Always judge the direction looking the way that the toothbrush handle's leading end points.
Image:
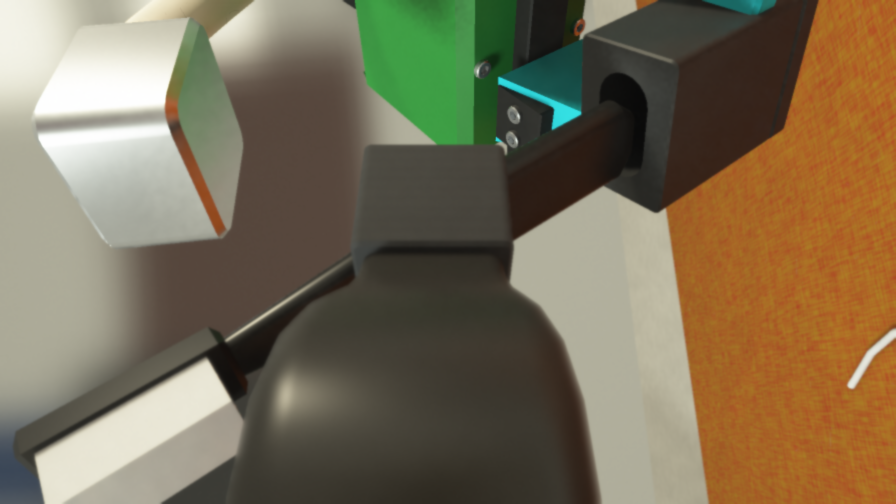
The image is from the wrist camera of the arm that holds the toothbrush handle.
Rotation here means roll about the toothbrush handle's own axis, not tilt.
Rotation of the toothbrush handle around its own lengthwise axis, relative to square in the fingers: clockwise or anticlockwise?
anticlockwise
